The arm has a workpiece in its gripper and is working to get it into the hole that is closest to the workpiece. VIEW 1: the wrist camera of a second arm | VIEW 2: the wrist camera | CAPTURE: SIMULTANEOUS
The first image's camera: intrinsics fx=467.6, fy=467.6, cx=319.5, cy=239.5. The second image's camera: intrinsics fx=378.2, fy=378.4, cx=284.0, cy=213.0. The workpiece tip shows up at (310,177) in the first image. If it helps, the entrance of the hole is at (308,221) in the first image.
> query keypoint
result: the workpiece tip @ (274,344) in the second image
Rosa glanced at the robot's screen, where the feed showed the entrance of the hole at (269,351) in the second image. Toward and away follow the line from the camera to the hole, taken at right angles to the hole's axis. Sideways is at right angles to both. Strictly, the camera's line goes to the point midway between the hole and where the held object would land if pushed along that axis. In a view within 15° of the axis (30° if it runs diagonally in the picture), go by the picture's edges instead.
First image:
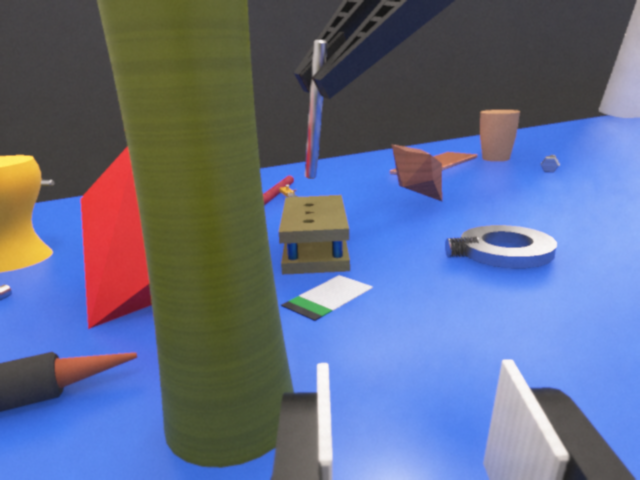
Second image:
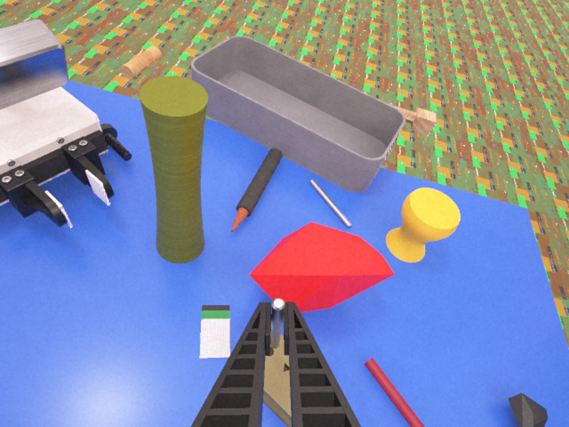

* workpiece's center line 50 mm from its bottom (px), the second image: (277,310)
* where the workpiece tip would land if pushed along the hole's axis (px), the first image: (312,220)
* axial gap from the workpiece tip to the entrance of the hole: 21 mm
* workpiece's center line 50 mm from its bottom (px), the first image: (319,62)
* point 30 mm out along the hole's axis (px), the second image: (277,333)
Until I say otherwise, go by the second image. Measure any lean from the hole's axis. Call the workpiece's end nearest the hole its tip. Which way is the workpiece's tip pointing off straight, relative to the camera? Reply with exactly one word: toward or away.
away
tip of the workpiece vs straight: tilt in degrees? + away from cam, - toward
+6°
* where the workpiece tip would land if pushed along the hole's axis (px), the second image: (269,355)
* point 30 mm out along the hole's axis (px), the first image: (304,158)
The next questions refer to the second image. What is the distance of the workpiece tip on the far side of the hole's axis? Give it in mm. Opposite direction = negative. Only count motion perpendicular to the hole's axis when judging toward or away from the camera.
-2
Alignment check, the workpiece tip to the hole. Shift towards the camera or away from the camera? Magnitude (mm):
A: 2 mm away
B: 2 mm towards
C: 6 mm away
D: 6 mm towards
A
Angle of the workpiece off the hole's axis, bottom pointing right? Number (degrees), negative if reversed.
6
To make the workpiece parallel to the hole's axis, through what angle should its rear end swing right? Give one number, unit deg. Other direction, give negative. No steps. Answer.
6
